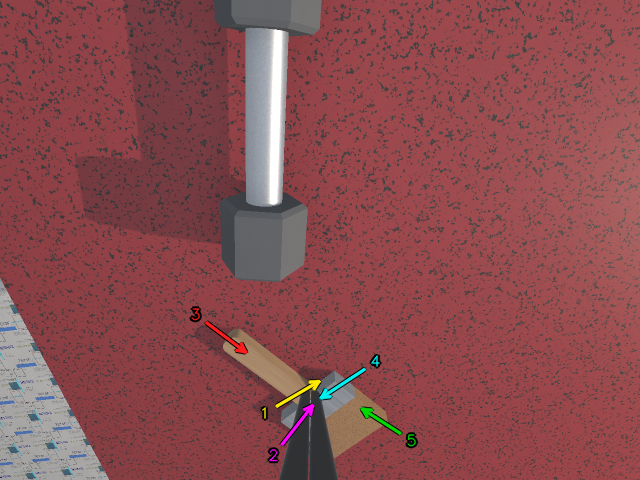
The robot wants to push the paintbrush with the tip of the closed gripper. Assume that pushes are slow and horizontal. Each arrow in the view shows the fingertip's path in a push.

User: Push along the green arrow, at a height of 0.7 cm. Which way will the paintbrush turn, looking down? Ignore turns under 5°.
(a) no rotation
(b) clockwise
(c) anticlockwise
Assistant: c
